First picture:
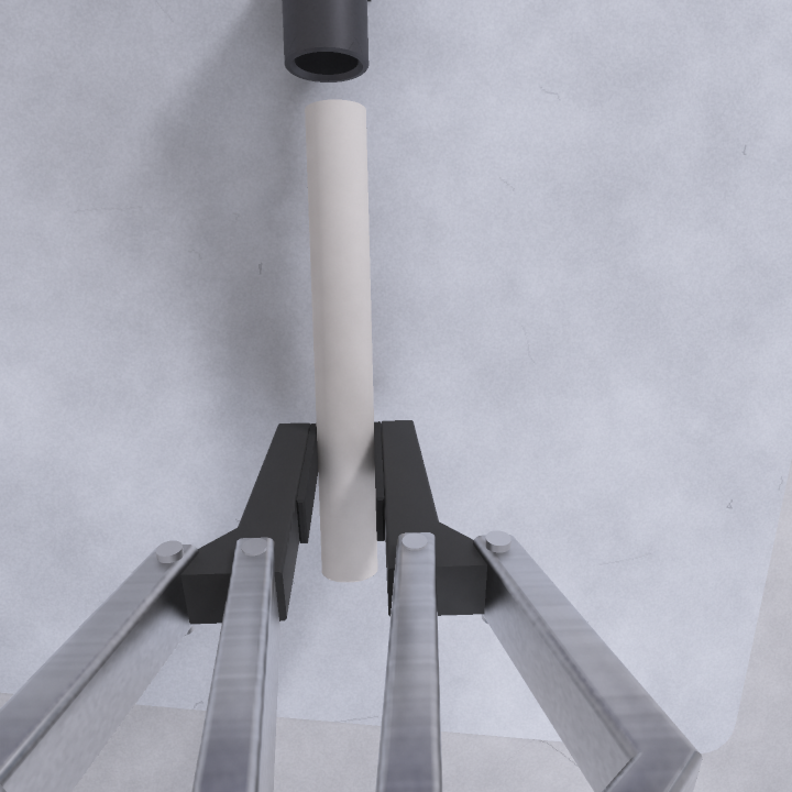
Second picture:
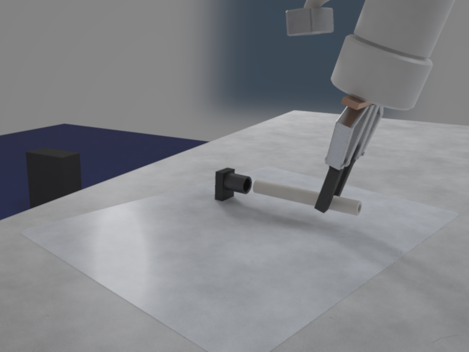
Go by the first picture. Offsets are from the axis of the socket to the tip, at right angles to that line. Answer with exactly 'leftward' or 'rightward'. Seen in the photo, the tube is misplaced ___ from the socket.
rightward
